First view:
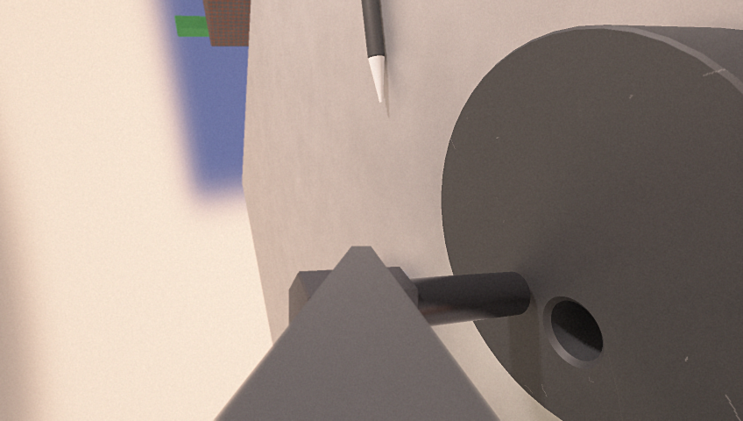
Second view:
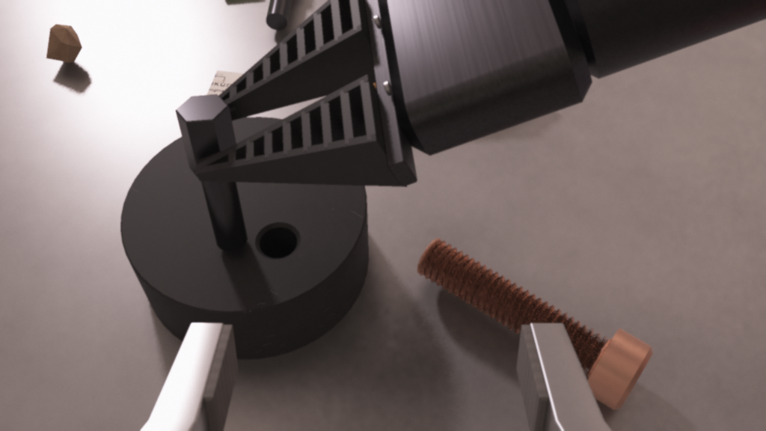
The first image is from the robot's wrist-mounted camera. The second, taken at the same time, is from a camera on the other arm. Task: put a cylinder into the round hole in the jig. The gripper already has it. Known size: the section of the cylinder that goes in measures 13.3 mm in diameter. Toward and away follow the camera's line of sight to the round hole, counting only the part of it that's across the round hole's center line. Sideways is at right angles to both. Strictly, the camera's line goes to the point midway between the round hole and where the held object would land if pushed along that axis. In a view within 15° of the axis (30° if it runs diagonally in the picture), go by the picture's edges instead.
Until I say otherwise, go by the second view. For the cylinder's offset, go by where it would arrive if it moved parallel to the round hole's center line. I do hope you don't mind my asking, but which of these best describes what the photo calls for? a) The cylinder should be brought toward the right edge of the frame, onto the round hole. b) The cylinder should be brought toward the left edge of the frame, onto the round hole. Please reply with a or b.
a

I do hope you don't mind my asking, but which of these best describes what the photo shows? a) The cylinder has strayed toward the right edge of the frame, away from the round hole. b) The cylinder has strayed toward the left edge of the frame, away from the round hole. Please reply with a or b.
b

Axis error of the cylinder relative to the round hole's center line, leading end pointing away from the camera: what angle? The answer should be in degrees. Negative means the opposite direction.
-11
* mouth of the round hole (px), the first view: (570, 331)
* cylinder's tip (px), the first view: (513, 293)
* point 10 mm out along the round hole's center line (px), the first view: (543, 342)
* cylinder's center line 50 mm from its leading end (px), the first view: (368, 307)
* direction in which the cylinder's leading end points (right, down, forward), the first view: [0.90, 0.02, 0.44]
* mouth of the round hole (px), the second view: (277, 240)
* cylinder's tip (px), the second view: (232, 240)
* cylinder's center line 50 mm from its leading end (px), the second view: (210, 147)
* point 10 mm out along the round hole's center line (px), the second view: (275, 227)
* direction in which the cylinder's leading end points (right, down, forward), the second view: [0.03, 0.73, 0.68]
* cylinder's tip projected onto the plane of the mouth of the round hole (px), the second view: (233, 244)
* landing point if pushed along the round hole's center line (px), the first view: (521, 290)
